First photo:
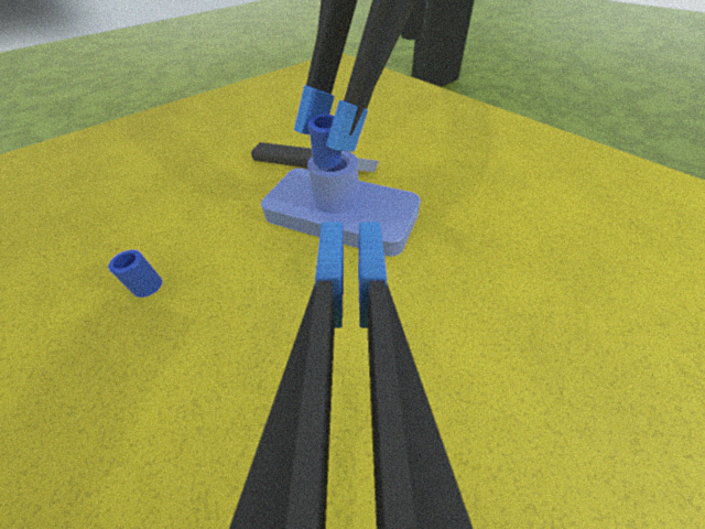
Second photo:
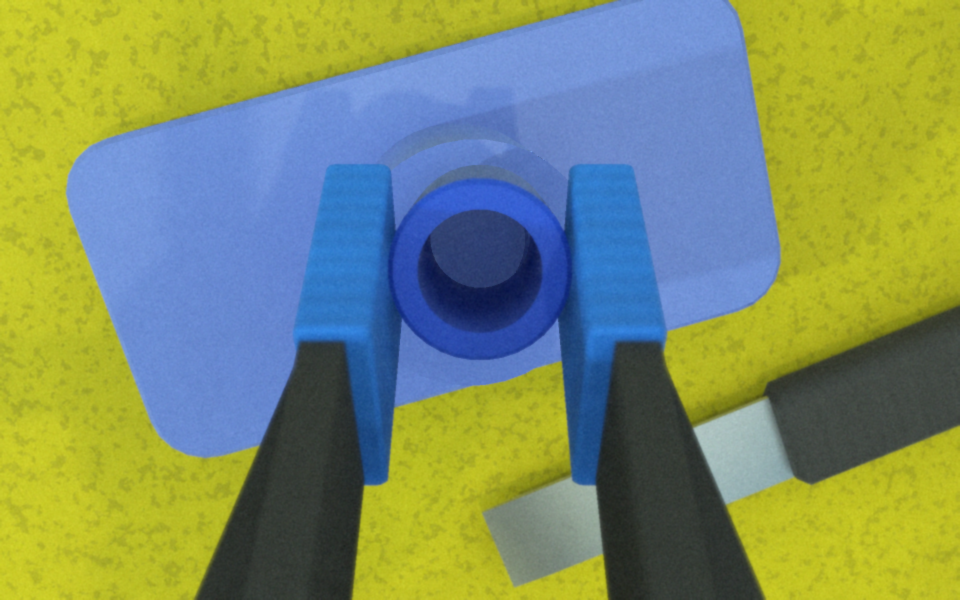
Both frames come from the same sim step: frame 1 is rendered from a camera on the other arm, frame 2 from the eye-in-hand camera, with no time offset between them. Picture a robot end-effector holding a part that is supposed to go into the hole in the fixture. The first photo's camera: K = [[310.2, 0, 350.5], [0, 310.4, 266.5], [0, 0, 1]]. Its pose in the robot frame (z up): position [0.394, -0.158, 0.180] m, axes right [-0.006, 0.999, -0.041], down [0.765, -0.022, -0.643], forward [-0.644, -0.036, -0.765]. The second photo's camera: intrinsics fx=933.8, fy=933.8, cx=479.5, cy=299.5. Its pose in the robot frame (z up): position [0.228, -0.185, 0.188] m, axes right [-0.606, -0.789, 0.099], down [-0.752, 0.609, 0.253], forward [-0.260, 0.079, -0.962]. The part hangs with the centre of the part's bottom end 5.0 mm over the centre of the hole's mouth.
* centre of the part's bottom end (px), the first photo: (327, 158)
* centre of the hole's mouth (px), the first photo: (332, 162)
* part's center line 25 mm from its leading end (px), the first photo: (324, 124)
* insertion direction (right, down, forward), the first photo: [0.04, 0.64, 0.76]
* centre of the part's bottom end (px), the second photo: (480, 238)
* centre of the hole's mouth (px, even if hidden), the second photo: (474, 266)
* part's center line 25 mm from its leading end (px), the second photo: (480, 269)
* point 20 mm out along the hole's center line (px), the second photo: (490, 303)
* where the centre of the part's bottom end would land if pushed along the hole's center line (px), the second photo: (476, 232)
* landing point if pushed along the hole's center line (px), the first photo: (327, 165)
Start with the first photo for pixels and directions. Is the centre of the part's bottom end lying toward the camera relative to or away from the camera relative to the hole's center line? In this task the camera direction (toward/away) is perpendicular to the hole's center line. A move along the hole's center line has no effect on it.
toward
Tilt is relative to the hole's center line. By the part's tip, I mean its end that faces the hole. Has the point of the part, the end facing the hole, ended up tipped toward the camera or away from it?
Away from it
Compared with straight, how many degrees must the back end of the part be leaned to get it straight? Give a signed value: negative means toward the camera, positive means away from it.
+6°
